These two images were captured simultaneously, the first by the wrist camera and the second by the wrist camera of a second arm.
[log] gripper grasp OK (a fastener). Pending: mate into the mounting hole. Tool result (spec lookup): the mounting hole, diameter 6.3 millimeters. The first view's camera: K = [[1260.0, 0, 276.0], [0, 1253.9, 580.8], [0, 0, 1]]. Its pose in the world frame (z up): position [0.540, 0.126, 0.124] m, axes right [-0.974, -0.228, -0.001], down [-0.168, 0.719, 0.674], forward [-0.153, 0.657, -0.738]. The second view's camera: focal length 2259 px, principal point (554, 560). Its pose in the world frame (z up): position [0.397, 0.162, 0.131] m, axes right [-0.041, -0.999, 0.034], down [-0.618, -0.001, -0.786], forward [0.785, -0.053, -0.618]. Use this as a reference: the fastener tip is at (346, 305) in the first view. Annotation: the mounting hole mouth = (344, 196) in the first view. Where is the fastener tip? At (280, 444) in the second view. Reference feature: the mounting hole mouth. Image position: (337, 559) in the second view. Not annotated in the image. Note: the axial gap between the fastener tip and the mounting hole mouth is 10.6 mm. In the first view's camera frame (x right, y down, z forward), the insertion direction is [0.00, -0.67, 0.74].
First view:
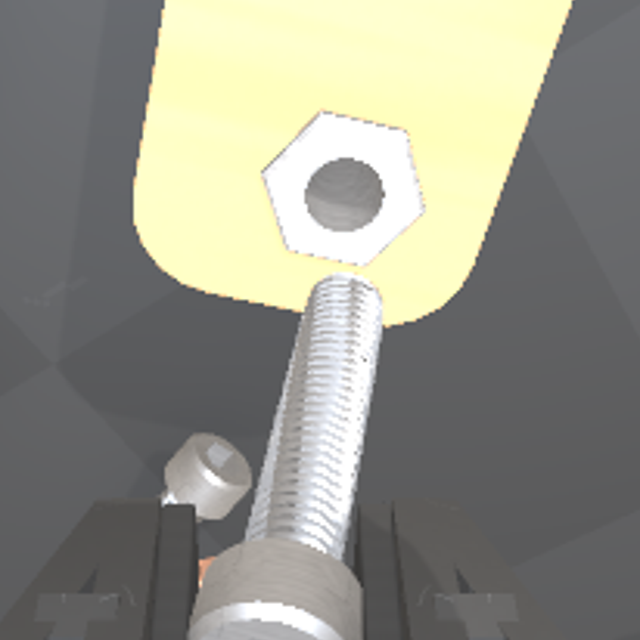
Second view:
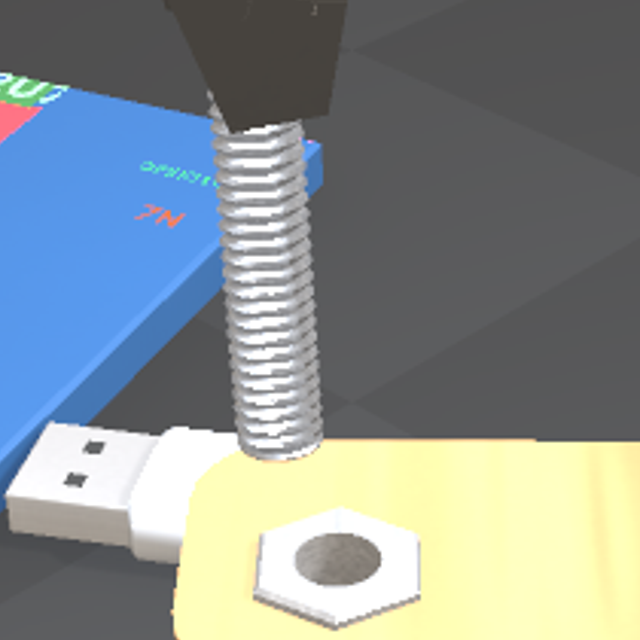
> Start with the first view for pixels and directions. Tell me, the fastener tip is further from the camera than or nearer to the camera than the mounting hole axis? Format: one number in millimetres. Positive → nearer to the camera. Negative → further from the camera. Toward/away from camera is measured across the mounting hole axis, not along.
-3.6
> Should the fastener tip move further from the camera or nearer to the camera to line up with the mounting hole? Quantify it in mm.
nearer, 3.6 mm
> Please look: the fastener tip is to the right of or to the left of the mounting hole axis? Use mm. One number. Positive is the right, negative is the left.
-0.6
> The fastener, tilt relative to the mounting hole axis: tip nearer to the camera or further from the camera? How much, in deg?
further, 1 degree
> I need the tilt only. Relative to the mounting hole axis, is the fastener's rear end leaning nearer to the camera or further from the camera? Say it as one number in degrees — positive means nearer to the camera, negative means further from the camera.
1
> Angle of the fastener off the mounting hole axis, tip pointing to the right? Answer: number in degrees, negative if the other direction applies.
8
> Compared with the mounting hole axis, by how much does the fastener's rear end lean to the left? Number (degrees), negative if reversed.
8
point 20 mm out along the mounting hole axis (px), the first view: (356, 328)
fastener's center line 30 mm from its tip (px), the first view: (289, 568)
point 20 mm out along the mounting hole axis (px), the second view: (330, 322)
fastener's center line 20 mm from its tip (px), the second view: (259, 166)
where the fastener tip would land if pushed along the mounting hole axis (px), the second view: (286, 565)
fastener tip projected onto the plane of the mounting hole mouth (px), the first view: (340, 238)
